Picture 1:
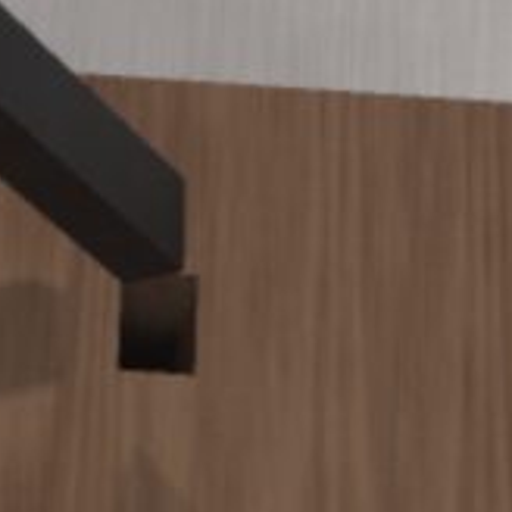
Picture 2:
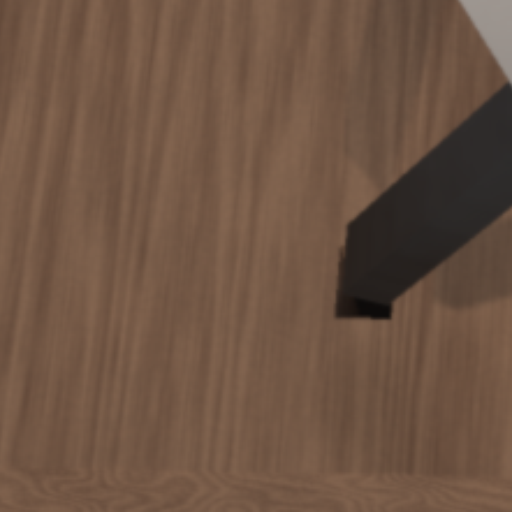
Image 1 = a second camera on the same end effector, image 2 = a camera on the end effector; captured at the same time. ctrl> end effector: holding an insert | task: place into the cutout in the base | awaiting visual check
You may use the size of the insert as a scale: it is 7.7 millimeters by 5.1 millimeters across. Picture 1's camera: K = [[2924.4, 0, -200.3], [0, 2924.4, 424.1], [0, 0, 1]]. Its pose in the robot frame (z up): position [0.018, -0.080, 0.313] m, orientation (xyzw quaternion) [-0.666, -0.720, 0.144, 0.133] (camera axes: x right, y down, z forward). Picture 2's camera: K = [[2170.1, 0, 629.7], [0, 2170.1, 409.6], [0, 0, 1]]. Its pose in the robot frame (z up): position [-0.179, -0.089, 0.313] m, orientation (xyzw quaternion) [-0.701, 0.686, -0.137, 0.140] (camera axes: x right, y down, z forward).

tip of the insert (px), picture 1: (155, 232)
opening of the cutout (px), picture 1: (158, 322)
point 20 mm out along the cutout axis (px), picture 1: (189, 206)
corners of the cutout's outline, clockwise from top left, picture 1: (121, 269), (198, 275), (195, 375), (117, 370)
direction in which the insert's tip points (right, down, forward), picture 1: [0.54, 0.35, 0.77]
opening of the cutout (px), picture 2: (365, 282)
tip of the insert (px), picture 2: (366, 265)
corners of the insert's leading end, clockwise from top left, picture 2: (345, 225), (391, 238), (387, 306), (341, 294)
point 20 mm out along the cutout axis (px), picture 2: (342, 192)
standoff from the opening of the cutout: 10 mm
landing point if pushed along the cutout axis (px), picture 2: (377, 306)
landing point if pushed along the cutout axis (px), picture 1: (141, 287)
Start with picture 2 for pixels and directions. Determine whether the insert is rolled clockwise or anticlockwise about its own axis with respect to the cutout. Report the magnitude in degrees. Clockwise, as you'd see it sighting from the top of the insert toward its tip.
anticlockwise, 1 deg
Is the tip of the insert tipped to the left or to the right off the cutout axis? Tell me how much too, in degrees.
left, 31 deg
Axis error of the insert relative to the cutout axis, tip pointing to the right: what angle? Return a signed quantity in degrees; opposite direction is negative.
-31
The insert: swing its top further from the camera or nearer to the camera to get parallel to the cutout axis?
further
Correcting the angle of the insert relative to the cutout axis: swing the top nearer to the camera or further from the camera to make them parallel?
further
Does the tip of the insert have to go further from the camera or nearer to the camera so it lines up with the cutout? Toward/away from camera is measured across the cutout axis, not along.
further
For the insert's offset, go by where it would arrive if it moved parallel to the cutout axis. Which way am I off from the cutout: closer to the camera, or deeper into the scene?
Closer to the camera.
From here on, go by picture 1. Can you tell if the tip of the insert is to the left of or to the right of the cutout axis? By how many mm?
left, 2 mm
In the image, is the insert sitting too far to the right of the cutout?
No
